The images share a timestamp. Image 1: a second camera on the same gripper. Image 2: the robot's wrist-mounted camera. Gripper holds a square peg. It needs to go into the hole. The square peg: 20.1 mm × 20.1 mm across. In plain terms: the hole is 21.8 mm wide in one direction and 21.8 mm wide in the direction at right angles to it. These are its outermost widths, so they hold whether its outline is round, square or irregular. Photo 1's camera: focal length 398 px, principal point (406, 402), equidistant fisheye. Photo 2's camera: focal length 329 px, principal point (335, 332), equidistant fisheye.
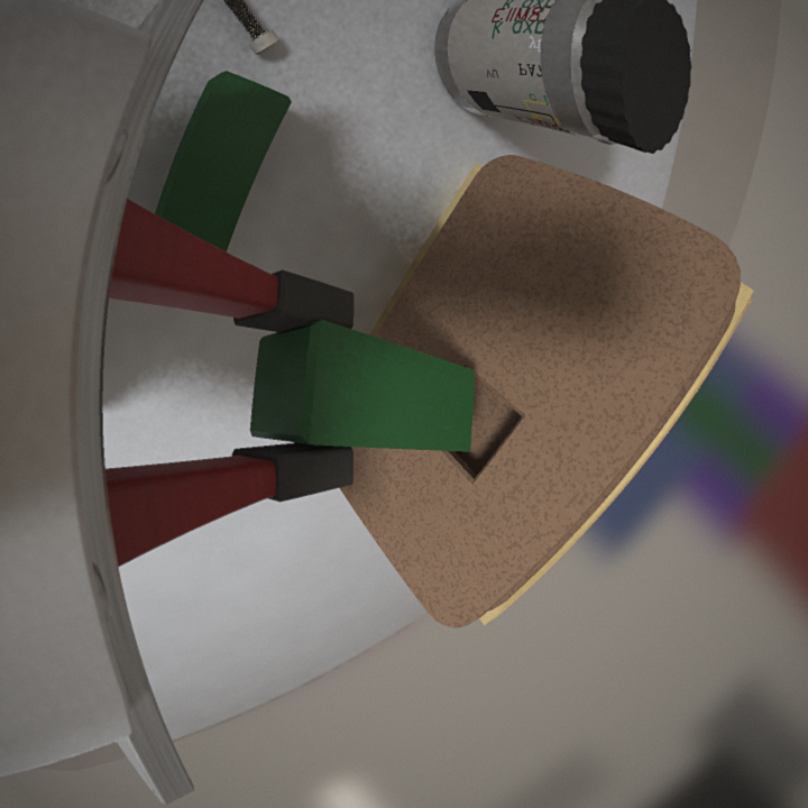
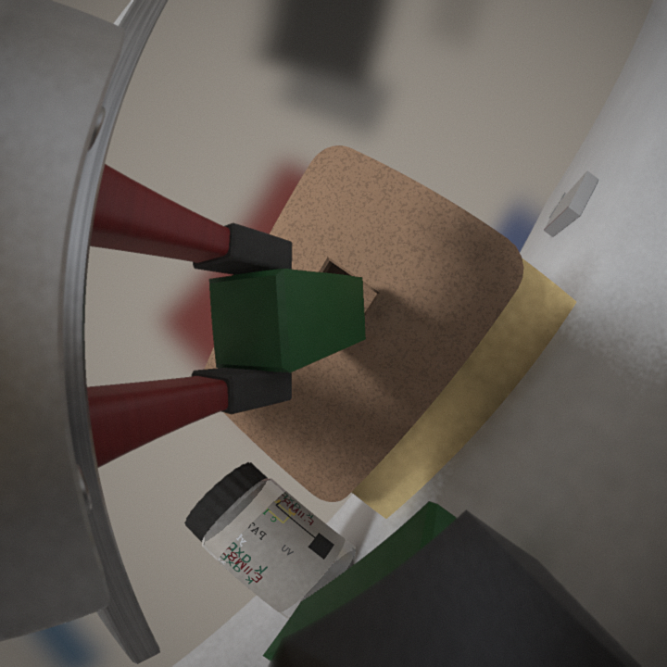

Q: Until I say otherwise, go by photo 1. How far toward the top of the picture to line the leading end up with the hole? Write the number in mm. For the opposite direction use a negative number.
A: -2.1

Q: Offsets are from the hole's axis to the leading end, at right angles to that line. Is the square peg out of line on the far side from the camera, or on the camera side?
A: On the far side from the camera, 3.8 mm.

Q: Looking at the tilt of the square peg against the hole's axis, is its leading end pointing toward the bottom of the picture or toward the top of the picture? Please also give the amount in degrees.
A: 0°

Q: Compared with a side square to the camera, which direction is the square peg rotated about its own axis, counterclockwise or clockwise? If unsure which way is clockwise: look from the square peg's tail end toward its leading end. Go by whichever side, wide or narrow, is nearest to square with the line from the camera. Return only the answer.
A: Counterclockwise
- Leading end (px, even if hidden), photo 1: (442, 411)
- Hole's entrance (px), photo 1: (469, 423)
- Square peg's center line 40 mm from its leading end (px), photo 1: (320, 390)
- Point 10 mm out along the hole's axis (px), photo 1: (448, 420)
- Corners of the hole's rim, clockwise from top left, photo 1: (465, 368), (520, 416), (472, 479), (425, 429)
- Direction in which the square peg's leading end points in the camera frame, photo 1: [0.65, 0.12, 0.75]
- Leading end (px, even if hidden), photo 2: (337, 309)
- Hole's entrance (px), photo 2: (336, 301)
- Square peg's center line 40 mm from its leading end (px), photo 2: (269, 318)
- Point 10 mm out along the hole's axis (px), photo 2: (324, 302)
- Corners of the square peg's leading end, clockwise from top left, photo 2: (312, 284), (360, 281), (363, 335), (315, 335)
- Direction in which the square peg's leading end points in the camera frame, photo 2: [0.39, -0.12, 0.91]
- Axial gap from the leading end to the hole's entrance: 7.9 mm
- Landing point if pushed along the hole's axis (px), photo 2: (345, 308)
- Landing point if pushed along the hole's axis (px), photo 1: (459, 413)
